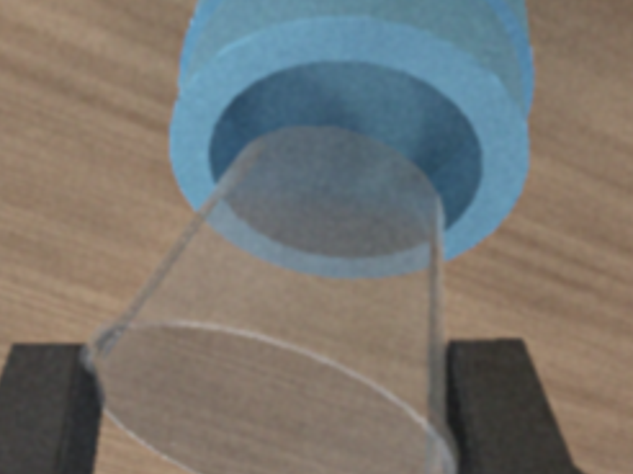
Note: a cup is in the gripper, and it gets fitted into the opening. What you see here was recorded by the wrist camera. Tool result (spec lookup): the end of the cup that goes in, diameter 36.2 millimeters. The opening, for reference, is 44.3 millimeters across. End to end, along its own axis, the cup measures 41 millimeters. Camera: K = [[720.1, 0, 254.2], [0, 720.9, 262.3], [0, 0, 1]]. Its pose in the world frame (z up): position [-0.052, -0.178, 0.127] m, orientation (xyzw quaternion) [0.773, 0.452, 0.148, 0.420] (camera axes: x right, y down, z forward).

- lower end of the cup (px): (332,210)
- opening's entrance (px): (341,173)
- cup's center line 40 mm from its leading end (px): (260,425)
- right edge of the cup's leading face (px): (441,234)
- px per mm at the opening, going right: 6.1
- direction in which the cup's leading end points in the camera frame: [0.30, -0.76, 0.57]
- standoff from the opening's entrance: 4 mm
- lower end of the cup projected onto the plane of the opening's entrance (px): (334,193)
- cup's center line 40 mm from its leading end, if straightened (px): (307,433)
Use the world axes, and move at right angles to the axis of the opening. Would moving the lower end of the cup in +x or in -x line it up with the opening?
-x
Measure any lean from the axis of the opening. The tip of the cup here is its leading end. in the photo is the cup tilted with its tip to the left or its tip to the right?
right
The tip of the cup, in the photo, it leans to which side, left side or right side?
right
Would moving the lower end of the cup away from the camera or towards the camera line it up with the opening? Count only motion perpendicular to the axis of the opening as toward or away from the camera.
towards
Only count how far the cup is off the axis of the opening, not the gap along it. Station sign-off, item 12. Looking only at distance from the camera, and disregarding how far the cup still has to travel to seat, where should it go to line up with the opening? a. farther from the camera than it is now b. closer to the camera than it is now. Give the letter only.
b
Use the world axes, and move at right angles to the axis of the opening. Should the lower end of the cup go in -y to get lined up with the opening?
no
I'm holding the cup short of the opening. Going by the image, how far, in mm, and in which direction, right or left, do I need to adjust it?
1 mm, right
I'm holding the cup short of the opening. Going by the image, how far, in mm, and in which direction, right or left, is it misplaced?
1 mm, left
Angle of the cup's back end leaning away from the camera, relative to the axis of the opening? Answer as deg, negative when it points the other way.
1
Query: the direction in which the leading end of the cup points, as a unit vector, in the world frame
[0.07, 0.14, -0.99]
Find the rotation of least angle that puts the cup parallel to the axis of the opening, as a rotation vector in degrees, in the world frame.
[-8, 4, 0]
